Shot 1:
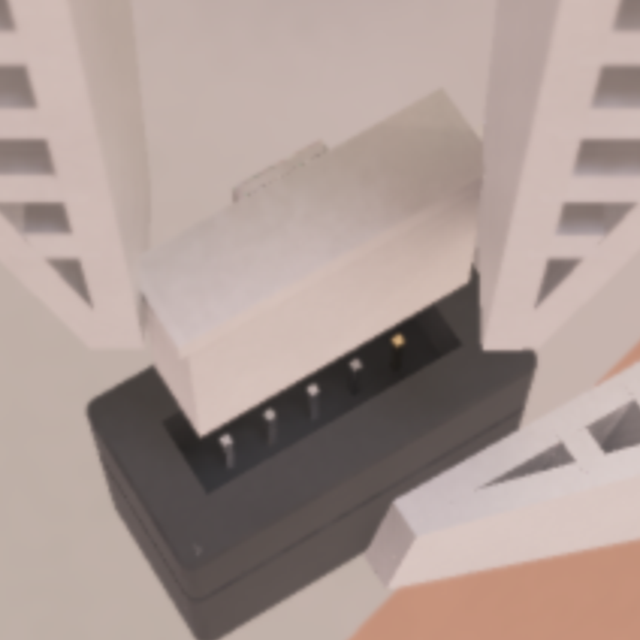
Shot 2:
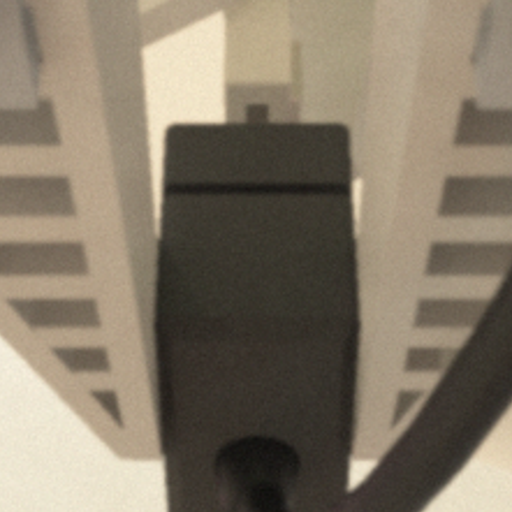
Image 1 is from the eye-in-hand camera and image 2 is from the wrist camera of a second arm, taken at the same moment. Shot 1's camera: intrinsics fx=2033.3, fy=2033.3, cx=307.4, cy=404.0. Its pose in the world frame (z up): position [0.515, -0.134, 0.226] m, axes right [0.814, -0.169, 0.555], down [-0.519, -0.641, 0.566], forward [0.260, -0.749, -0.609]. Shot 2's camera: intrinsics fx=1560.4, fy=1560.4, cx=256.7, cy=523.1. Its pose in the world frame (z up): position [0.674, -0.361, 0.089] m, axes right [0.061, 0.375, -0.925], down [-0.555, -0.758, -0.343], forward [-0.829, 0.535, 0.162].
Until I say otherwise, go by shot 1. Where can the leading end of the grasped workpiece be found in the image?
(312, 325)

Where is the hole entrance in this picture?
(313, 383)

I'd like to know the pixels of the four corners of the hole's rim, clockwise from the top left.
(160, 421), (414, 276), (462, 345), (207, 494)

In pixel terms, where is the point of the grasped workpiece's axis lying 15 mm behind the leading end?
(313, 241)

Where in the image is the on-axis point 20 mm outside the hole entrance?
(313, 284)

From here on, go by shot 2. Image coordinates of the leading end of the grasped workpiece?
(257, 178)

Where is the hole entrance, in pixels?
(257, 259)

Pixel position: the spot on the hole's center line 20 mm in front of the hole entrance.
(257, 131)

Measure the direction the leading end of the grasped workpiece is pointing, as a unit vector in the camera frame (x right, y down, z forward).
[0.00, 0.80, -0.61]

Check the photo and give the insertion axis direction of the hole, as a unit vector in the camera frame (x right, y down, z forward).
[0.00, 0.79, -0.61]

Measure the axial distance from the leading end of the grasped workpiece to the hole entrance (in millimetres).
12.3 mm

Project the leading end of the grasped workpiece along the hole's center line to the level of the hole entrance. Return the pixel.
(257, 259)

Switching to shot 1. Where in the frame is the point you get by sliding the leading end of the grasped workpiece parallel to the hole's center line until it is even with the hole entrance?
(312, 382)

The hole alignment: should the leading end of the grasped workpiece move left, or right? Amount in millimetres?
0.0 mm

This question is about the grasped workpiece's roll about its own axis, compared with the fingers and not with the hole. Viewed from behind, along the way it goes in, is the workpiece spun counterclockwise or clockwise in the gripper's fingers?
counterclockwise

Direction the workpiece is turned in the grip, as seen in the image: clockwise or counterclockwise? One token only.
counterclockwise
